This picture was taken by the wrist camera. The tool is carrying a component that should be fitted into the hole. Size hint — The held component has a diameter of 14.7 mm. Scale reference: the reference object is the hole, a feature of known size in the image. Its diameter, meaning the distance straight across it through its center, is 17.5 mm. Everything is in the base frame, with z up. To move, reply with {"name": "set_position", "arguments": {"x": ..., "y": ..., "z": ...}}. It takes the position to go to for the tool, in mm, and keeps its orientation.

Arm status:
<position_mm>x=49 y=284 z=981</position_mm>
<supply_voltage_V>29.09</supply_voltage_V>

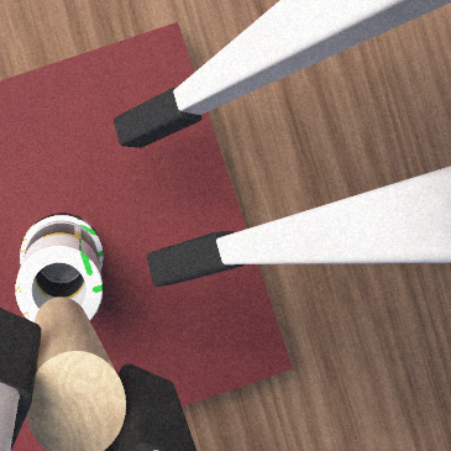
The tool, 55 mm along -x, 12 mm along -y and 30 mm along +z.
{"name": "set_position", "arguments": {"x": -6, "y": 272, "z": 1011}}
